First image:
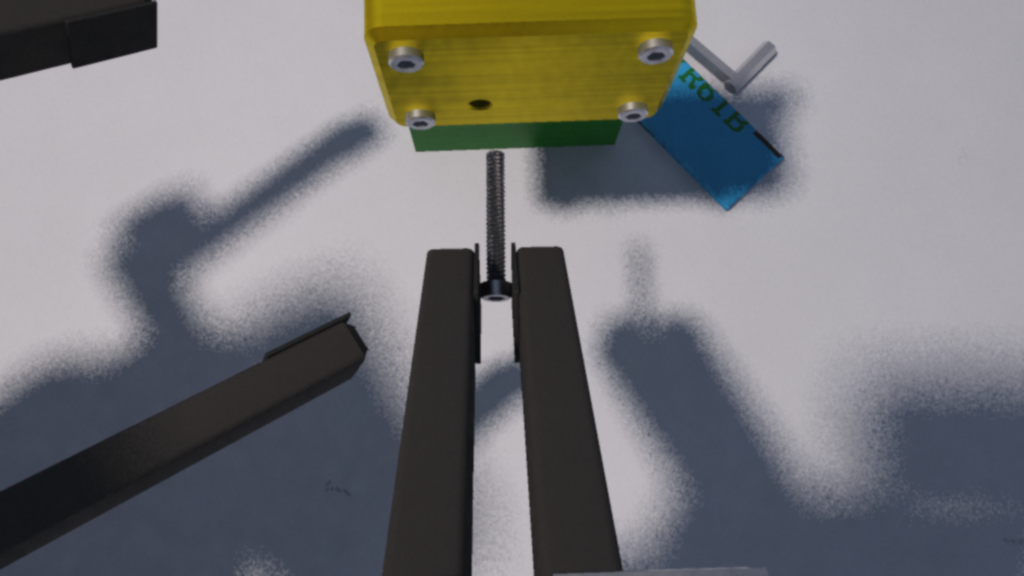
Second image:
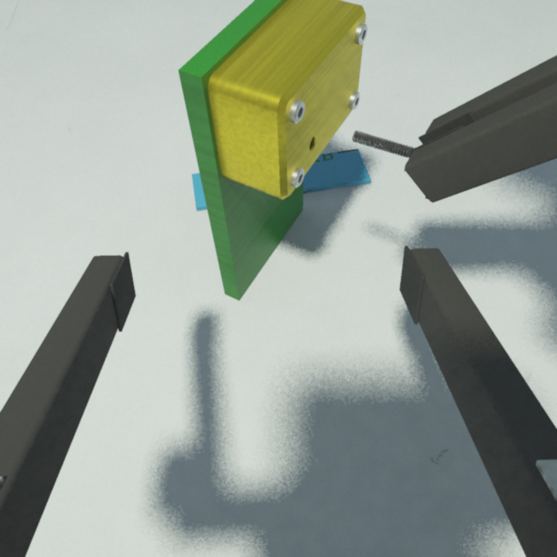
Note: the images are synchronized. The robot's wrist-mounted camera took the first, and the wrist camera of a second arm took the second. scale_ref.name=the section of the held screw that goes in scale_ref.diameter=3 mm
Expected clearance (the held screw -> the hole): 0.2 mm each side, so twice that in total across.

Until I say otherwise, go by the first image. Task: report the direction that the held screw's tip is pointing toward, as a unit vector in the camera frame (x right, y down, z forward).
[-0.01, -0.96, 0.27]
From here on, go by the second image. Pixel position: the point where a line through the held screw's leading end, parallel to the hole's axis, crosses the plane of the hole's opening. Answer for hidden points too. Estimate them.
(317, 123)
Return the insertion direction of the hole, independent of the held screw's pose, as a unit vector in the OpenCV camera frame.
[-0.88, -0.38, 0.30]
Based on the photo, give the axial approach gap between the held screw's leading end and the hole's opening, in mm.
10.3 mm
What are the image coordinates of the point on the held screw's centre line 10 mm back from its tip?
(392, 147)
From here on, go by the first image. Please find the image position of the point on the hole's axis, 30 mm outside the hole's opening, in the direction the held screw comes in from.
(486, 286)
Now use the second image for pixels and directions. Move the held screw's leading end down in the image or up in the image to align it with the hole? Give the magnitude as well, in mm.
down, 4.9 mm
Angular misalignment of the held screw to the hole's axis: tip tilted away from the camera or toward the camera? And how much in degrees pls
away, 3.4 degrees
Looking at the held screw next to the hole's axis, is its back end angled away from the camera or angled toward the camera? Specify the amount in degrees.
toward, 3.4 degrees
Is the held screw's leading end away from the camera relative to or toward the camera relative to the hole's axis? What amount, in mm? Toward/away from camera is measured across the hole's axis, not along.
toward, 1.5 mm
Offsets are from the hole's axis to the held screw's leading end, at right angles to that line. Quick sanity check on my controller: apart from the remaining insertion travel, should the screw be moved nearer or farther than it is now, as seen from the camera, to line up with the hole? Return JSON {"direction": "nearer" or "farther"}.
{"direction": "farther"}
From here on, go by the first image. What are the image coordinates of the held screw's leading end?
(495, 153)
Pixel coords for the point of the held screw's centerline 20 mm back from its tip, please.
(496, 279)
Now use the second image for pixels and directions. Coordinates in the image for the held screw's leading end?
(354, 135)
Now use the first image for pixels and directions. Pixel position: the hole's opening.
(480, 105)
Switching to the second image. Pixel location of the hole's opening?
(313, 143)
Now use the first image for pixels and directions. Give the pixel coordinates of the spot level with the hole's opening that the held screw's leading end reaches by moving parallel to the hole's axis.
(492, 91)
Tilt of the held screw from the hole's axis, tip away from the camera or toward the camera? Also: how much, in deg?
away, 3.0 degrees
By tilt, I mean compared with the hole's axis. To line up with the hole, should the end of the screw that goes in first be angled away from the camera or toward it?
toward
